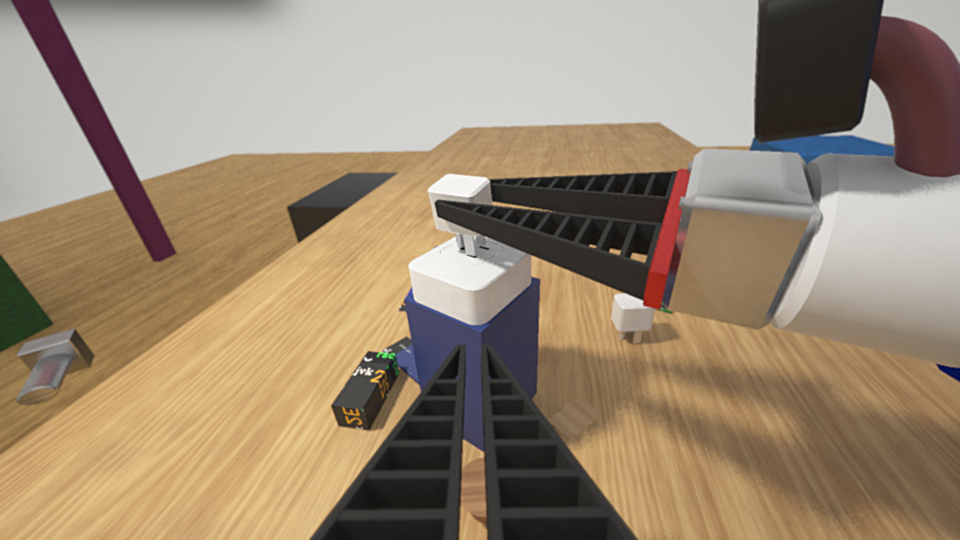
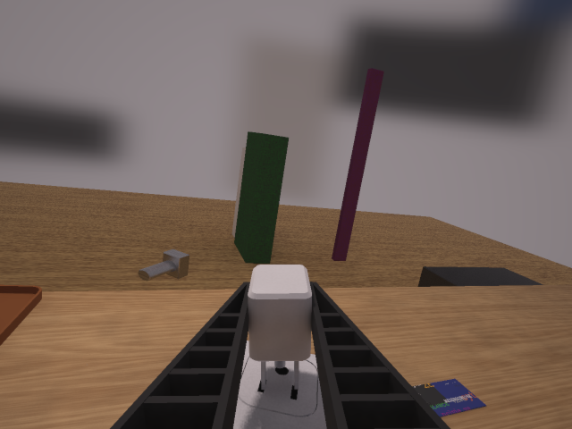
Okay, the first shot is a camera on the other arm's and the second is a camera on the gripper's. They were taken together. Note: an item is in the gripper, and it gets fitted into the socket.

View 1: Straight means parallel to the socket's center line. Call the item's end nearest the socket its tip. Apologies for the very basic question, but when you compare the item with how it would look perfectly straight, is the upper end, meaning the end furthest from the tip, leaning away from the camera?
No
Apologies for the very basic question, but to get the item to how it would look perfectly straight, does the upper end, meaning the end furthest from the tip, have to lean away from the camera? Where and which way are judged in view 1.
Yes
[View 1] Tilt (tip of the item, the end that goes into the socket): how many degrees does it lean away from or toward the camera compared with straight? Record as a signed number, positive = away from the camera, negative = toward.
7.2°
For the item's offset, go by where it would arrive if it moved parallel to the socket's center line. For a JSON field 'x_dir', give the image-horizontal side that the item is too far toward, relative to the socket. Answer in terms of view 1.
left
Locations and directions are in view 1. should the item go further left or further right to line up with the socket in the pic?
further right
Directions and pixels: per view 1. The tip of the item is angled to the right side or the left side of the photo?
It is angled to the right side.
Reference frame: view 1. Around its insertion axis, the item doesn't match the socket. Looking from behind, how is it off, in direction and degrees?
Counter-clockwise by 7.8°
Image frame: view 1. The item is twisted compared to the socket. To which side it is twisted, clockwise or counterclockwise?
Counterclockwise
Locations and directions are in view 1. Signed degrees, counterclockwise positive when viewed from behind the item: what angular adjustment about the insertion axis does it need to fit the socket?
-7.8
